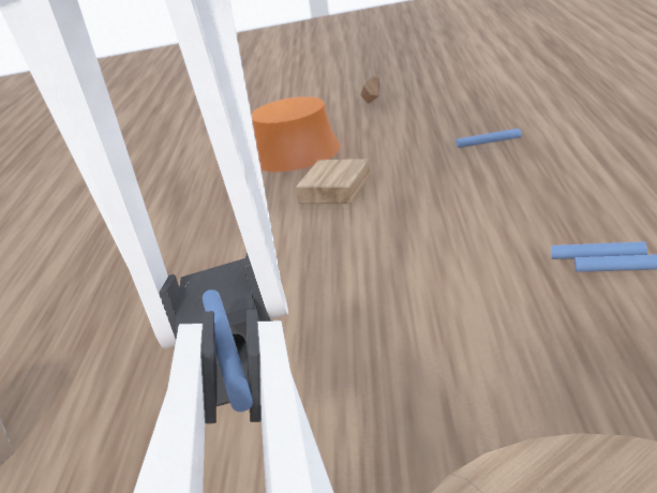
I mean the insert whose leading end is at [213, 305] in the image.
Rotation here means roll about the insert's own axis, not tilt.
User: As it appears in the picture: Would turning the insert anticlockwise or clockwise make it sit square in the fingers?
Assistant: Clockwise
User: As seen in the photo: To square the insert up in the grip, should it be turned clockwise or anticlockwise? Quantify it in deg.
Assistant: Clockwise, 12.6°
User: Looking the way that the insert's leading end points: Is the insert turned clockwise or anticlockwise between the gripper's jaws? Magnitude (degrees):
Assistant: Anticlockwise, 12.6°
